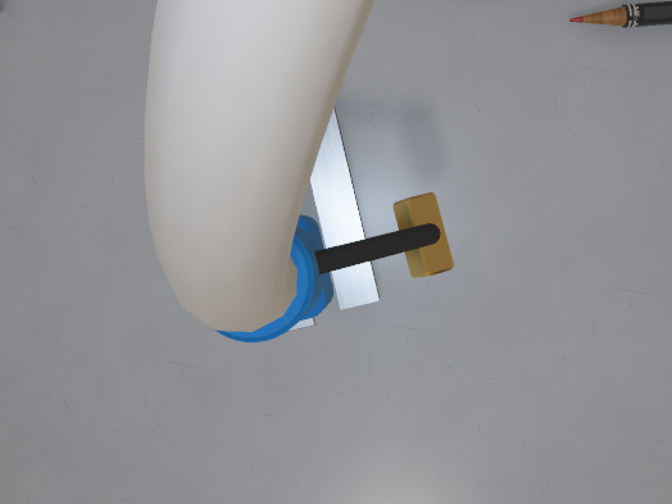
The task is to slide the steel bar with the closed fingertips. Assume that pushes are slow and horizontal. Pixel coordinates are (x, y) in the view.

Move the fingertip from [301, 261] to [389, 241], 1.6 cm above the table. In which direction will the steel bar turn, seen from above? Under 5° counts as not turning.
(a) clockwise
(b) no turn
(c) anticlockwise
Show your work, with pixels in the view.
In the view, it goes mostly right.
The center of mass is at [336, 200].
The push's line passes below the center of mass.
Pushing right, below the center of mass, turns it counterclockwise.
Answer: c
